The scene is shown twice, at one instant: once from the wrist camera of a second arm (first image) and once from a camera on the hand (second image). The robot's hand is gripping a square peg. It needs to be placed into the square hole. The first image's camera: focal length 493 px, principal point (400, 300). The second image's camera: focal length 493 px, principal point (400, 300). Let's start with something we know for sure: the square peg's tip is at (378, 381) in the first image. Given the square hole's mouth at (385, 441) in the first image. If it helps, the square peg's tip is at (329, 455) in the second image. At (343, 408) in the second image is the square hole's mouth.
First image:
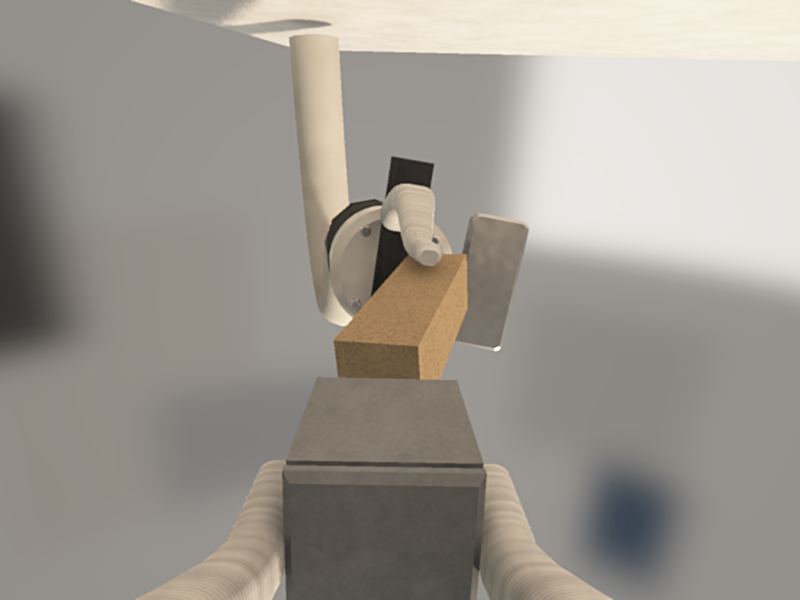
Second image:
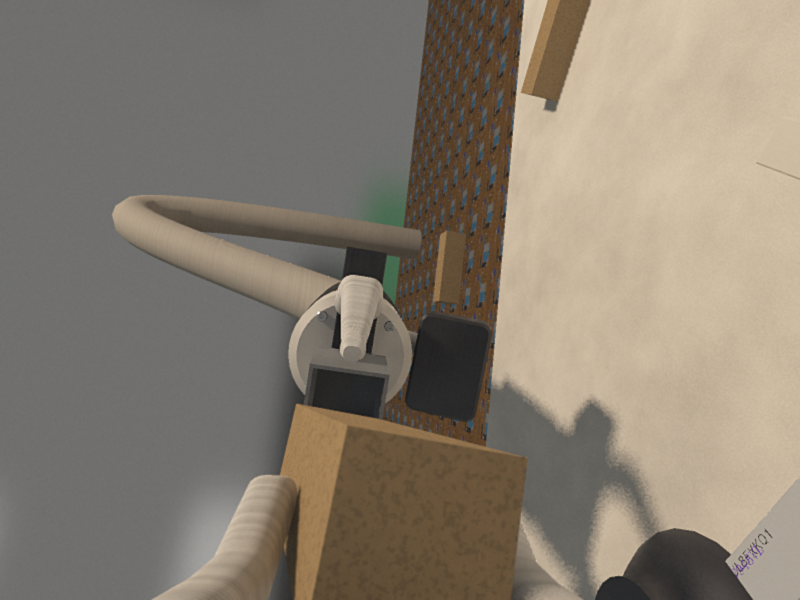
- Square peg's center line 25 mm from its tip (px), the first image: (404, 337)
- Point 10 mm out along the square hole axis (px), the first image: (386, 416)
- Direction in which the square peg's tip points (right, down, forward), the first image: [-0.27, 0.37, -0.89]
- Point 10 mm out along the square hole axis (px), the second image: (342, 418)
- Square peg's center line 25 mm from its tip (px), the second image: (346, 471)
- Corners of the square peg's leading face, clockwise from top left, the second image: (296, 403), (379, 419), (362, 507), (275, 494)
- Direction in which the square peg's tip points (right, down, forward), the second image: [-0.27, 0.17, 0.95]
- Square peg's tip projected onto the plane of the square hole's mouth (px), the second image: (336, 414)
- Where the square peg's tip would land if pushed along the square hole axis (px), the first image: (373, 451)
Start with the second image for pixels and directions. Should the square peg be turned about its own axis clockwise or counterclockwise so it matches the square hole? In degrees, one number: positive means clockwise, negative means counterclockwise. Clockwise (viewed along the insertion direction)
-4
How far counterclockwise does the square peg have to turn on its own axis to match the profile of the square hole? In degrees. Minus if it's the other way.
4
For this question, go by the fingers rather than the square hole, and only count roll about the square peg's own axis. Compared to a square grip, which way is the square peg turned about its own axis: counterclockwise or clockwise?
Clockwise
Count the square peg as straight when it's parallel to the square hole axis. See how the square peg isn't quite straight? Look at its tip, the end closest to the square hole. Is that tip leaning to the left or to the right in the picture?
Left
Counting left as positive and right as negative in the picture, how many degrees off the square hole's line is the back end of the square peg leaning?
-9°
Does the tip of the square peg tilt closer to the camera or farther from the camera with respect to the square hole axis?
Farther
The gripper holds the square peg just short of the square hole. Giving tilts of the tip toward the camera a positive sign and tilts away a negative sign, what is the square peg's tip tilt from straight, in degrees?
-17°
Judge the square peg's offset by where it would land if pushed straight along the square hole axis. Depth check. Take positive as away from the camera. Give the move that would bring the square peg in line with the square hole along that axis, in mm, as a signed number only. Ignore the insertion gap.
-2.2
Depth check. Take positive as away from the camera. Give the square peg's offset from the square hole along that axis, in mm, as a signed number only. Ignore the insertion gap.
+2.2
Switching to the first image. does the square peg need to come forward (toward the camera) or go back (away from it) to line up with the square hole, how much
forward, 2.1 mm
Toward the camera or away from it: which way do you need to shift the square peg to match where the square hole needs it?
Toward
